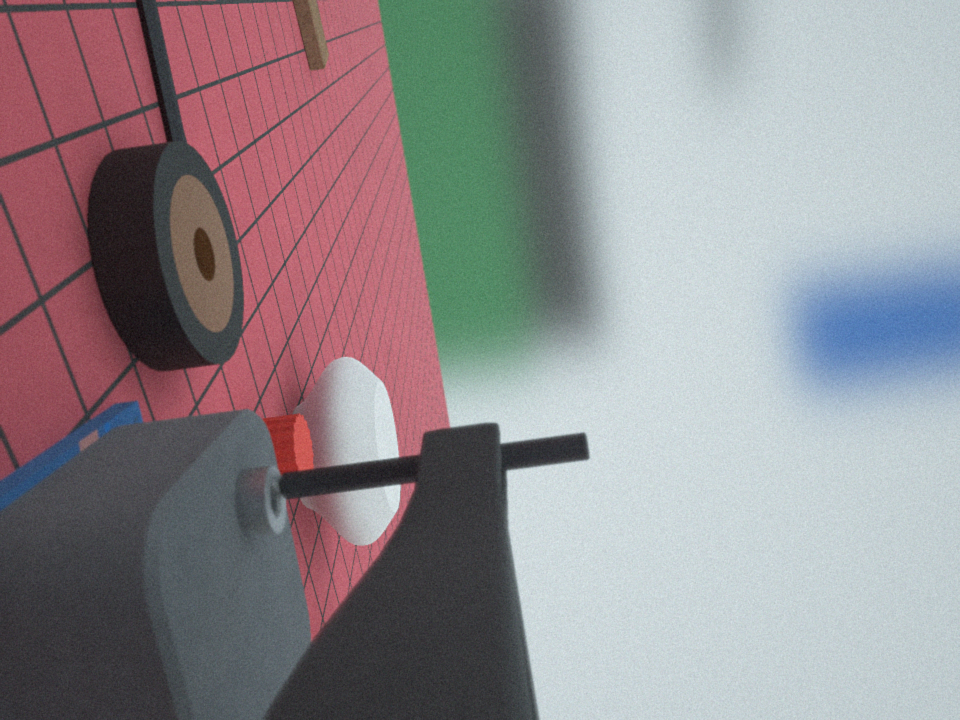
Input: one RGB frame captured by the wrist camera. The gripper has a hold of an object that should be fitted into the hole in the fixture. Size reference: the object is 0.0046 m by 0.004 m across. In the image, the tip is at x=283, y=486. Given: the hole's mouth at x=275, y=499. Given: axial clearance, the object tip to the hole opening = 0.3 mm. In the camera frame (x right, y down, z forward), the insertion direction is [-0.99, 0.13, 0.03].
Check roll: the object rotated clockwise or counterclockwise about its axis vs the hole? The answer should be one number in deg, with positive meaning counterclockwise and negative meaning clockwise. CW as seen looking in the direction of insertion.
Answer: 11
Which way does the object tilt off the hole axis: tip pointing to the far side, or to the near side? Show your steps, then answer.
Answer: If it were straight, the object would be seen about 73° from end-on
It's seen about 70° from end-on
Its rear end leans 73 - 70 = 3° to the near side, so its tip points to the far side
Answer: far side
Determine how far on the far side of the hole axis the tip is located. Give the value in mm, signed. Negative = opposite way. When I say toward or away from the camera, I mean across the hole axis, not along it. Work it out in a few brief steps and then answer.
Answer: Tip at x=283, y=486, hole at x=275, y=499
Gap along the axis ≈ 0.3 mm
Pushed straight in, it lands at x=281, y=486
Its miss has a component of 7.1 px to the far side
Scale that way ≈ 1.81 px/mm
Offset = 7.1 / 1.81 = 3.9 mm
Answer: 3.9
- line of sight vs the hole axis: 73°
